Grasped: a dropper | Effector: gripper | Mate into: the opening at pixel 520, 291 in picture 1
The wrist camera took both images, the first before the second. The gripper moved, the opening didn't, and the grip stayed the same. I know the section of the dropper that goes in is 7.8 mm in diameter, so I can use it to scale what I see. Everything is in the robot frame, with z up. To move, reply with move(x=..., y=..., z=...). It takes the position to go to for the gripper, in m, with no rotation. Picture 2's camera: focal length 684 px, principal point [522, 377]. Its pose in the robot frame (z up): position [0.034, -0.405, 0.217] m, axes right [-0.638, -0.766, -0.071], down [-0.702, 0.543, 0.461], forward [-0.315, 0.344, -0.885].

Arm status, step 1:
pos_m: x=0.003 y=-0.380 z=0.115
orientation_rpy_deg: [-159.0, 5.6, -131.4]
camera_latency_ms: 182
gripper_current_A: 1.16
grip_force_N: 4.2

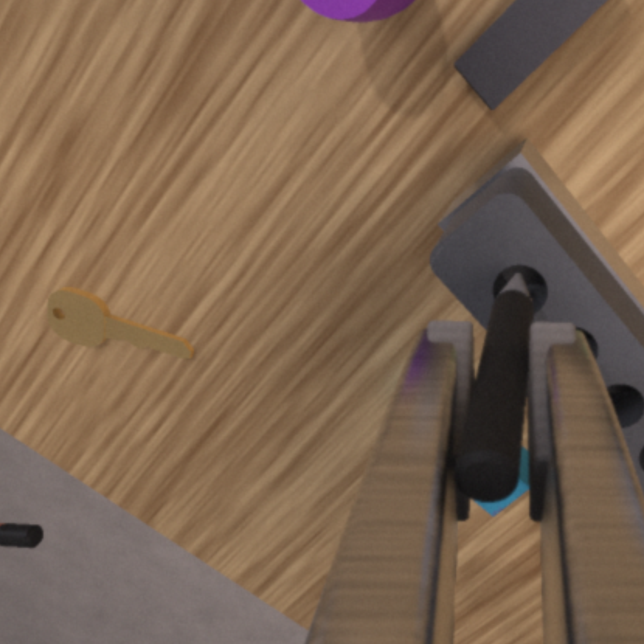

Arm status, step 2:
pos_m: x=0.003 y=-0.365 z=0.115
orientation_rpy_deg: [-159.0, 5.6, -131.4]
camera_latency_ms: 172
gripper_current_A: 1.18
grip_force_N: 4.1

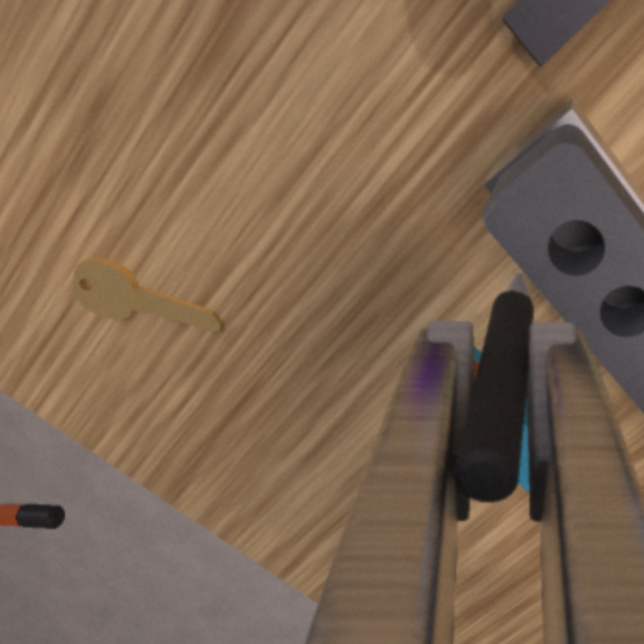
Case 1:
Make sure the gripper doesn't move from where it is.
move(x=0.003, y=-0.365, z=0.115)

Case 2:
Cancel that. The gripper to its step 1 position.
move(x=0.003, y=-0.380, z=0.115)
